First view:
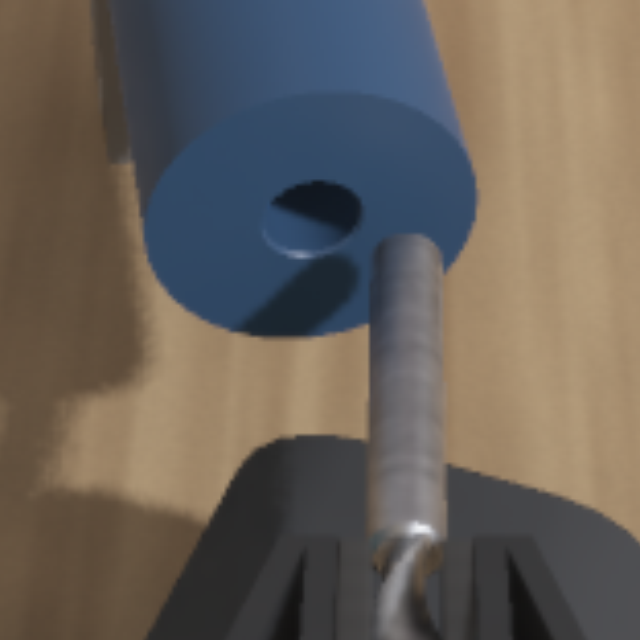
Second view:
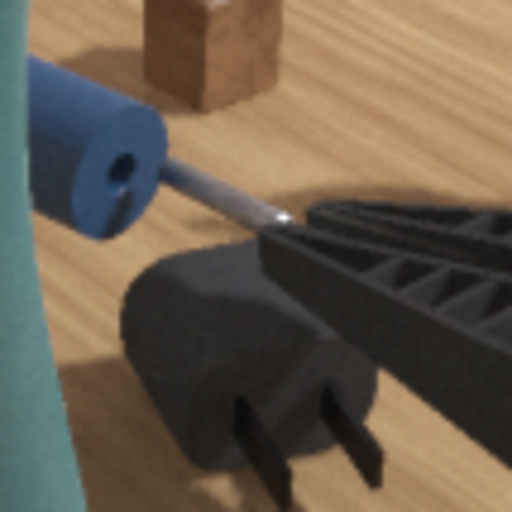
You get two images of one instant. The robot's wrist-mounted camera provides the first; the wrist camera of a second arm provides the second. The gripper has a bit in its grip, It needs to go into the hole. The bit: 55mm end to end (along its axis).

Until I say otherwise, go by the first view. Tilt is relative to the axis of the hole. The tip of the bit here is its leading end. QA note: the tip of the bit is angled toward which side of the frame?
Right

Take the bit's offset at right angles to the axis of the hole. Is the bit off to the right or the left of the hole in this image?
The right

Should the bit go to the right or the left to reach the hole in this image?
The left

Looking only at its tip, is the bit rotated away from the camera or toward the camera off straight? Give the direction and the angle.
Away from the camera, 7°

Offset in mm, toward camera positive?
-1 mm
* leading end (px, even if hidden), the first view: (406, 256)
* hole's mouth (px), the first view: (312, 219)
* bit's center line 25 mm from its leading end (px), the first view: (406, 563)
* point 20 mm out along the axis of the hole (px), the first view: (367, 471)
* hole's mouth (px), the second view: (121, 173)
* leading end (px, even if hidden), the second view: (166, 169)
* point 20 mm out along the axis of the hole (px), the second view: (233, 225)
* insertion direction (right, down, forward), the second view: [-0.82, -0.35, 0.46]
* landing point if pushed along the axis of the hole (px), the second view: (145, 159)
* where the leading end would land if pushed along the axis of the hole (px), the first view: (394, 209)
